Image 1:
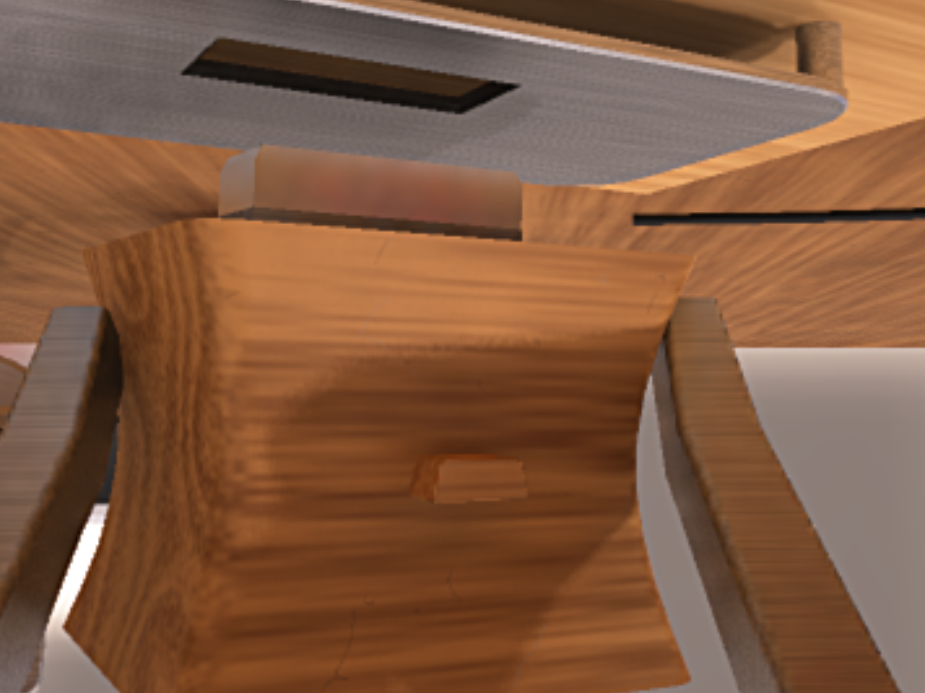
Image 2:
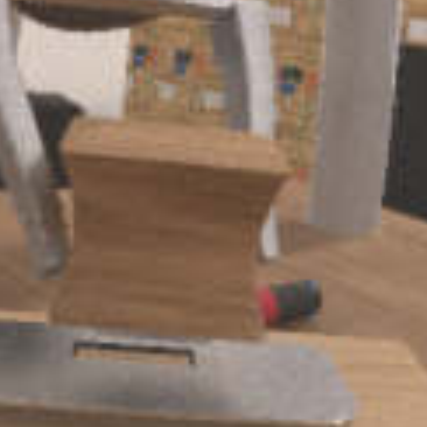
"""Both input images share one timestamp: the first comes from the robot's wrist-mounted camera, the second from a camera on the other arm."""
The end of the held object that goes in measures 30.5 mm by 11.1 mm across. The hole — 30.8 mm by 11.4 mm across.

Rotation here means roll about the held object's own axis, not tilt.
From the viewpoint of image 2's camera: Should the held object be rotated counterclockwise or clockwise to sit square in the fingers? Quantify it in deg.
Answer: Counterclockwise, 29 degrees
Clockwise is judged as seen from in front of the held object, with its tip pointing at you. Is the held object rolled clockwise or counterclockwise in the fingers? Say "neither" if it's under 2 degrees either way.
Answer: Counterclockwise
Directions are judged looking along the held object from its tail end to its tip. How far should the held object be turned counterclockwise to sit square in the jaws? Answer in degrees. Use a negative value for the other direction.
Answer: 29
